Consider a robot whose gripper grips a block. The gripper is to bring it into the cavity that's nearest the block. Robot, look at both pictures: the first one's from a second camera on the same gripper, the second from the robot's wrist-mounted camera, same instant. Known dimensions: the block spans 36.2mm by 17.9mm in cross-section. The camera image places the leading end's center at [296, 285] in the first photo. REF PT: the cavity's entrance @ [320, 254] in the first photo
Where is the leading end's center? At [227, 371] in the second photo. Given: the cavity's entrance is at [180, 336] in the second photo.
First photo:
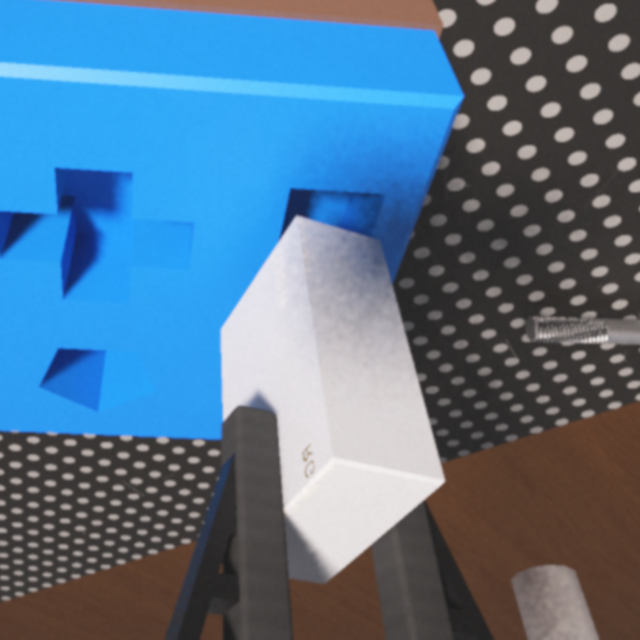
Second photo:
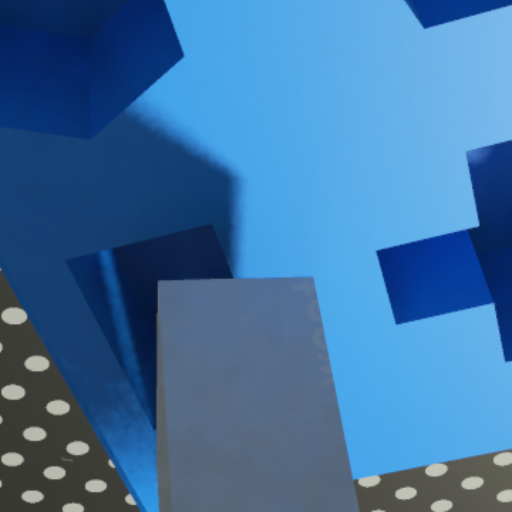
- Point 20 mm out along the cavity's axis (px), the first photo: [333, 335]
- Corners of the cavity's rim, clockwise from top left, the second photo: [64, 260], [212, 223], [282, 403], [154, 430]
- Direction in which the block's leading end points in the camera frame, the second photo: [-0.01, -0.66, 0.75]
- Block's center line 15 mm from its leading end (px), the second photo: [239, 477]
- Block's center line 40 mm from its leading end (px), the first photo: [322, 482]
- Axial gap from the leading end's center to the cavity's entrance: 8.0 mm
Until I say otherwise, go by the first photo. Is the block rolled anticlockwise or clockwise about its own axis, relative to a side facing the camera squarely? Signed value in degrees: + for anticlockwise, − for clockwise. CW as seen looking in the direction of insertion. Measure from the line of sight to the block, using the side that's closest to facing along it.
-31
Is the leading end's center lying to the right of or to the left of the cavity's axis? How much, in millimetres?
Left, 5.9 mm
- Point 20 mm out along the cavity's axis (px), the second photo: [191, 466]
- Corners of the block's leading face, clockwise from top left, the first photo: [297, 216], [376, 239], [294, 344], [223, 327]
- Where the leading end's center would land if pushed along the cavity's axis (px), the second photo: [222, 322]
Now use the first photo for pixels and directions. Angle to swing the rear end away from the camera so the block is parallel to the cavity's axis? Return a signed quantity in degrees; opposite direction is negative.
2
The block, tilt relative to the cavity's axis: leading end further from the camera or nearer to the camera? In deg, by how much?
Further, 2 degrees
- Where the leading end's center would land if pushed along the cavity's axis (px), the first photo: [292, 255]
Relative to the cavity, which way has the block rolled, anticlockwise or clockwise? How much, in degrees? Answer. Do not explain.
Clockwise, 17 degrees
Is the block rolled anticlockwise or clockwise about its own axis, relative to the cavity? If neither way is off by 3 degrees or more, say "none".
Clockwise
